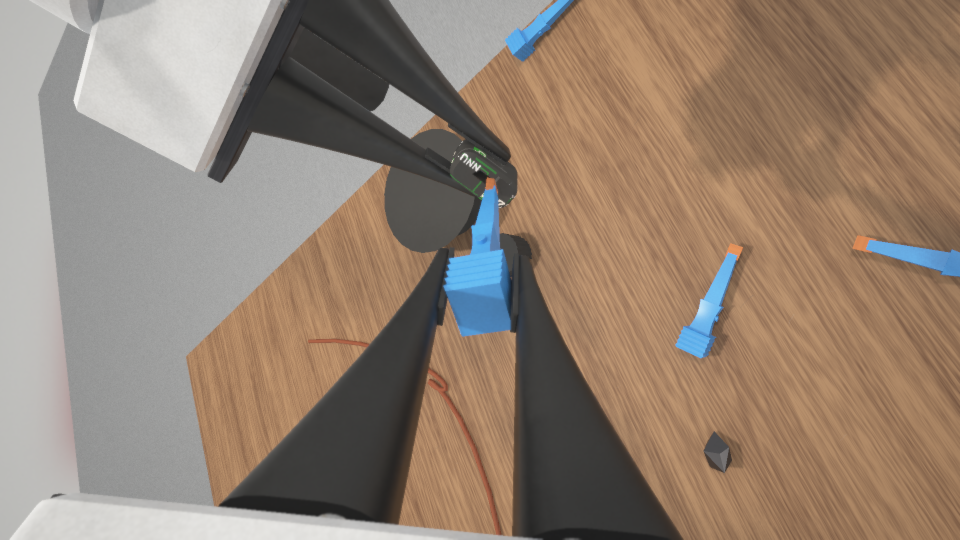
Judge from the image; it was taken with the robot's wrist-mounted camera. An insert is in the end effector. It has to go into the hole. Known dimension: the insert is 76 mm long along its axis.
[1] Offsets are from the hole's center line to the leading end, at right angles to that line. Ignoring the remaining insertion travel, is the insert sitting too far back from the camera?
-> Yes.
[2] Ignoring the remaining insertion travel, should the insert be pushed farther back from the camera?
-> No.
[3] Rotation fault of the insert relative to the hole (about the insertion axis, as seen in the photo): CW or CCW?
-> CW
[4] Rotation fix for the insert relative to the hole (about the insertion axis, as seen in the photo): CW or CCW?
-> CCW
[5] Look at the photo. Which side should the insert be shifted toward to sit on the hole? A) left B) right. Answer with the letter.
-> A
